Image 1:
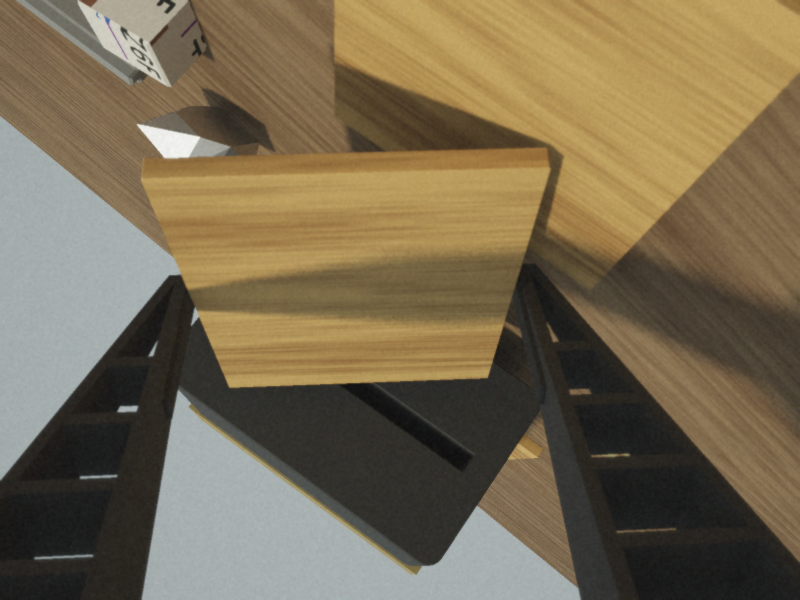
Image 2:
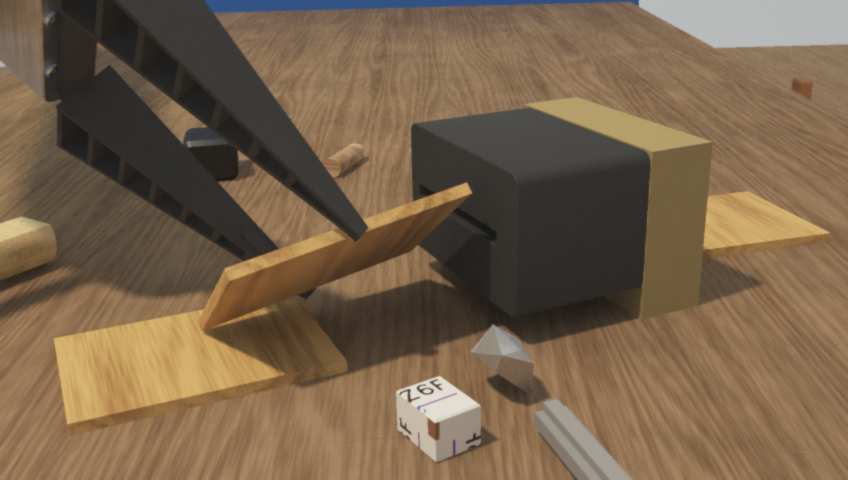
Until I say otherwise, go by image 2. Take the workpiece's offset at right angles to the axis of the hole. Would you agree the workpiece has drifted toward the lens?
Yes

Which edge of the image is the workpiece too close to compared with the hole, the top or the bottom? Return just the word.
bottom

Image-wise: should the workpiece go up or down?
Up

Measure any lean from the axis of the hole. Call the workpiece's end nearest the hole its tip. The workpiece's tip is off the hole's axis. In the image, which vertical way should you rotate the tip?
Down

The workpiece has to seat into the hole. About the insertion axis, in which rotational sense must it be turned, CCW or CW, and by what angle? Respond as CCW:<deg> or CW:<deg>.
CW:38

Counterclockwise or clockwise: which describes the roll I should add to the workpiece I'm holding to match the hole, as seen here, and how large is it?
Clockwise, 38°.

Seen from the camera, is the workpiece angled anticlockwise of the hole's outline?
Yes

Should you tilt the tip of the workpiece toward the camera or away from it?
toward

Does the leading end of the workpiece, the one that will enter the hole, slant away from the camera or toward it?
away
